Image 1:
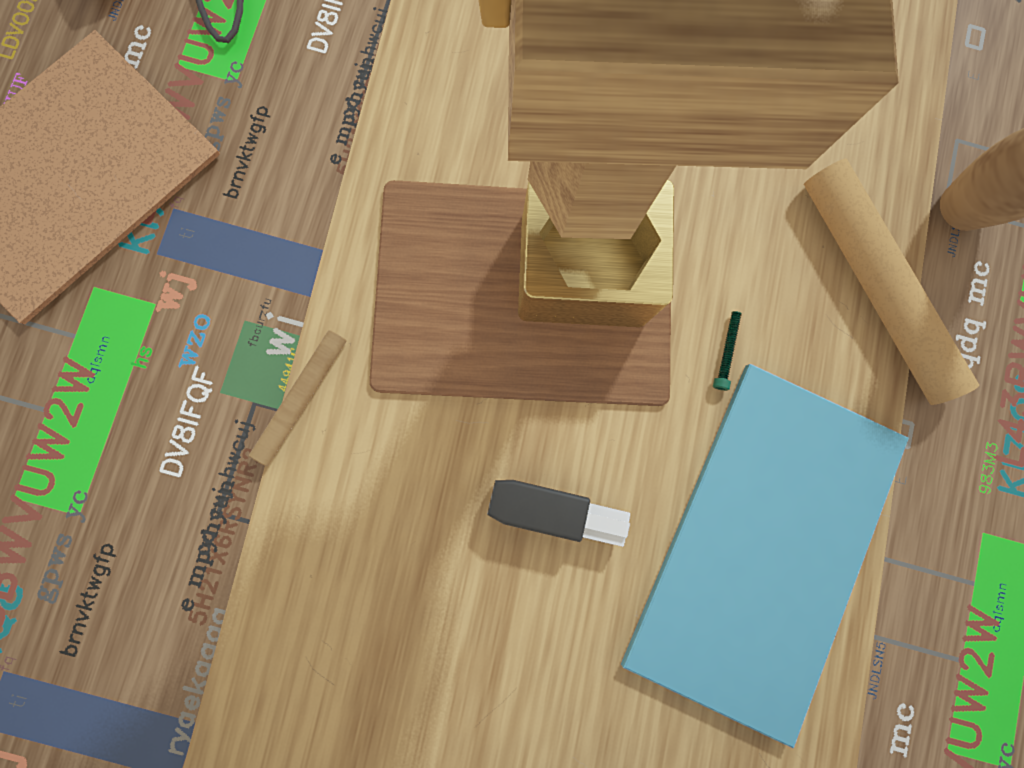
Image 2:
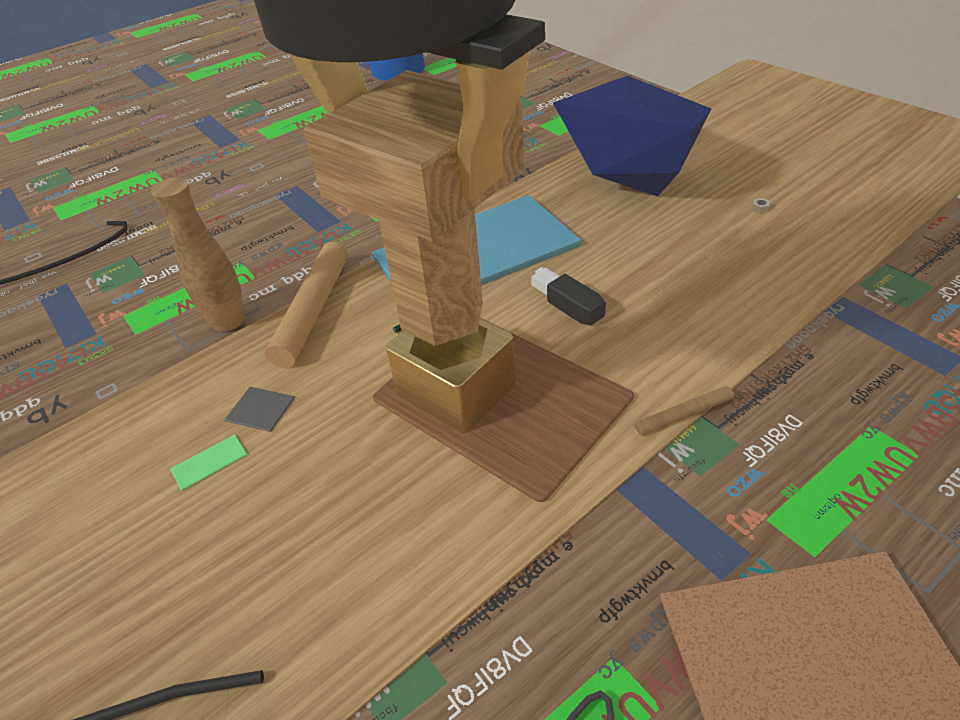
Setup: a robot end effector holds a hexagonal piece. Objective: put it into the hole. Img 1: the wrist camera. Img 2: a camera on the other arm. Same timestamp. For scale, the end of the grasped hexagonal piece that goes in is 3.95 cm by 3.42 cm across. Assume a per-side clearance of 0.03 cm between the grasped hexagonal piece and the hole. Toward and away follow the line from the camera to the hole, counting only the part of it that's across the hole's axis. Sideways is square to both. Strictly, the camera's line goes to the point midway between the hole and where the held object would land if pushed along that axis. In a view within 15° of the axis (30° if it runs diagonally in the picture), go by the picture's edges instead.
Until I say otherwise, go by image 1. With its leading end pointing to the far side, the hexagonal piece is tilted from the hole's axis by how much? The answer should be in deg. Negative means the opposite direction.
0
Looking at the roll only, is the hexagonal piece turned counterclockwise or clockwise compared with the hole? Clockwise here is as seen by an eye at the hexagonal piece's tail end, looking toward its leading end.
counterclockwise
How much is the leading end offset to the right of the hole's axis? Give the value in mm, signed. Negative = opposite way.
-8.4
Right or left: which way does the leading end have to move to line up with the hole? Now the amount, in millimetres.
right, 8.4 mm
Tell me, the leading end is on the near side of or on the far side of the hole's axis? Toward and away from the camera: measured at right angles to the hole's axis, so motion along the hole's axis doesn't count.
far side
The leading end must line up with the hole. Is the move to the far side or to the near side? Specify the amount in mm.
near side, 4.5 mm
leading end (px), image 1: [595, 181]
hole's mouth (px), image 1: [600, 236]
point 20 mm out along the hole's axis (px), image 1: [613, 212]
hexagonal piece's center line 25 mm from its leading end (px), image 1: [612, 138]
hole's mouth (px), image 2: [448, 340]
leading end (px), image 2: [442, 315]
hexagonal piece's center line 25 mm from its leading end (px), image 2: [436, 271]
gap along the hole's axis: 24.2 mm
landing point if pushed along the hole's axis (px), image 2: [448, 354]
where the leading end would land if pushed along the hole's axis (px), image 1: [582, 214]
